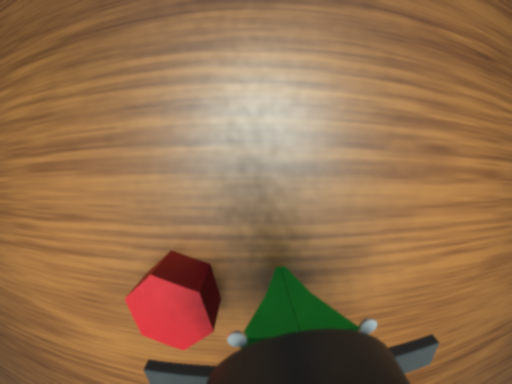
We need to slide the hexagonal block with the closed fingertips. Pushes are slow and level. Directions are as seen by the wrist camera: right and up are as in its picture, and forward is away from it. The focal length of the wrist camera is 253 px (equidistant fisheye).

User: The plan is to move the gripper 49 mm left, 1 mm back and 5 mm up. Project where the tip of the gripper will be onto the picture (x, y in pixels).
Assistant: (191, 265)

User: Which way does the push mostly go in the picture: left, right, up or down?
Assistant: left

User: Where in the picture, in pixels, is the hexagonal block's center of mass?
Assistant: (176, 300)

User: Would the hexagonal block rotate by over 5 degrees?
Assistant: Yes.

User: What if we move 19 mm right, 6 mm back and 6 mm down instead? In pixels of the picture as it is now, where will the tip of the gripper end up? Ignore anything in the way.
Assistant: (316, 288)

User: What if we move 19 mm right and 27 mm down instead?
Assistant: (311, 316)

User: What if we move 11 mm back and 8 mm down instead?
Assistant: (282, 296)

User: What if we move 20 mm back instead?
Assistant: (284, 288)
